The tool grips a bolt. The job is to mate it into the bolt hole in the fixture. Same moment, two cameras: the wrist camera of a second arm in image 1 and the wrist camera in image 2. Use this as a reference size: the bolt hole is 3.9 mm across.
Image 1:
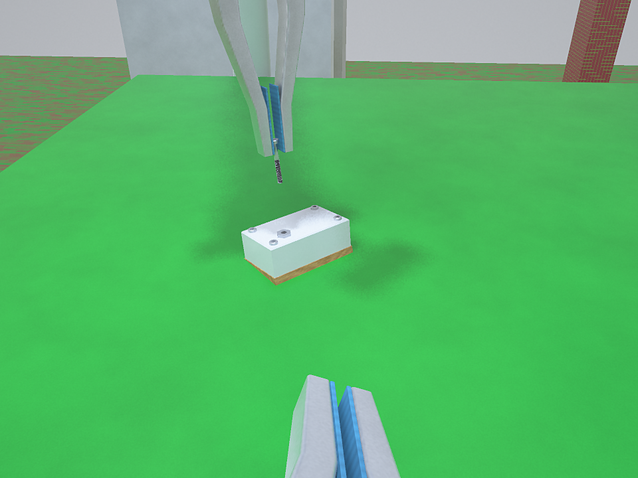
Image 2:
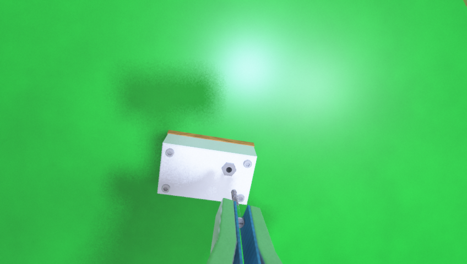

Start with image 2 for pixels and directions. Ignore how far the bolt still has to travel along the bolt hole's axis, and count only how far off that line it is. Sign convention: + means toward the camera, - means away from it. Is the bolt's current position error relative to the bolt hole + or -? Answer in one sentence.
The error is +.

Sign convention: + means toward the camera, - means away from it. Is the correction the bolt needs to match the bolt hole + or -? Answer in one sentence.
The correction is -.

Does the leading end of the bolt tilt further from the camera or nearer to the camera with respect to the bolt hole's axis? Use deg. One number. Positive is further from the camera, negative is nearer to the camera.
-1
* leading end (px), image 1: [280, 182]
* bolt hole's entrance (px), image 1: [283, 232]
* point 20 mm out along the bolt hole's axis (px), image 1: [280, 203]
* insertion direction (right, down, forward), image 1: [0.07, 0.89, 0.44]
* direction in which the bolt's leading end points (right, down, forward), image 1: [0.10, 0.89, 0.45]
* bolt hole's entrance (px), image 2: [229, 169]
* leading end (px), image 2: [233, 191]
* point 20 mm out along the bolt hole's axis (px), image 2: [230, 184]
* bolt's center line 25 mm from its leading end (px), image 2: [238, 220]
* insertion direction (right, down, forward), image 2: [-0.05, -0.30, 0.95]
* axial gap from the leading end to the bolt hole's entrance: 34.8 mm
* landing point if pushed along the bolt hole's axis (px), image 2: [231, 164]
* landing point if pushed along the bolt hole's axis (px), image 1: [286, 234]
